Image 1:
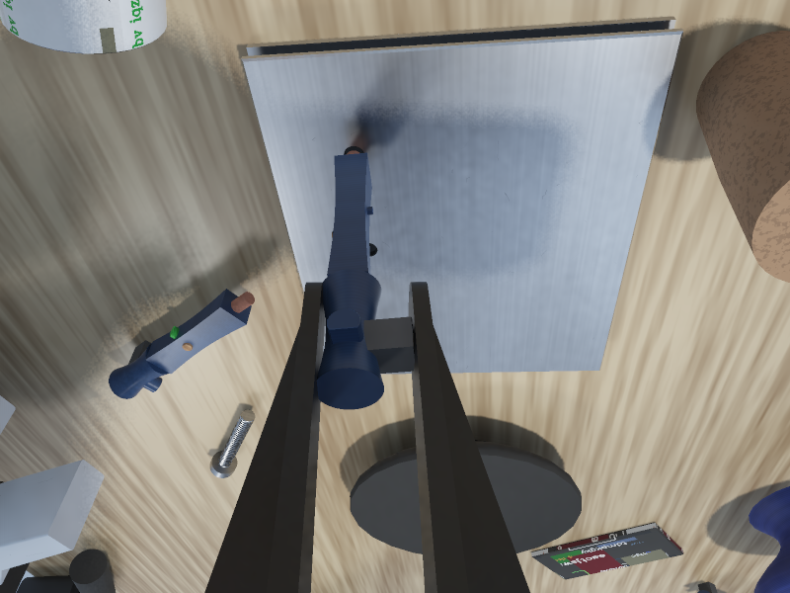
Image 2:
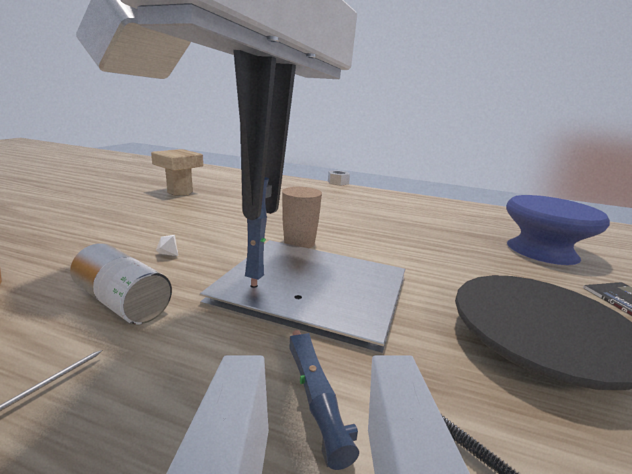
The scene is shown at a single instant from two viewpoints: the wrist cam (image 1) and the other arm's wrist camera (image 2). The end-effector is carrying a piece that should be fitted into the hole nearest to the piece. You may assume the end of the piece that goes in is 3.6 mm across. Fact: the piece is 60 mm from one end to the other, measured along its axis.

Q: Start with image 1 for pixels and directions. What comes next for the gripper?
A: Tilt the piece's tail end 4° left, pivoting on its tip. Then guide it straight in.
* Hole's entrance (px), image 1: (354, 155)
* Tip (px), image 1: (353, 157)
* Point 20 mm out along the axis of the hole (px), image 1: (345, 214)
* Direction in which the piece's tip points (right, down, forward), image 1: [-0.03, -0.72, 0.70]
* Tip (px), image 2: (254, 284)
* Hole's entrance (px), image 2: (254, 285)
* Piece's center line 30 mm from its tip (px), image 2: (256, 233)
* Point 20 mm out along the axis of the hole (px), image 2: (253, 253)
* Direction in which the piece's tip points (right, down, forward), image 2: [-0.10, 0.95, 0.31]
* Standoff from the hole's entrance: 0.9 mm
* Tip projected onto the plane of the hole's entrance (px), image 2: (254, 285)
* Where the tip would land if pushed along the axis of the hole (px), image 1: (354, 155)
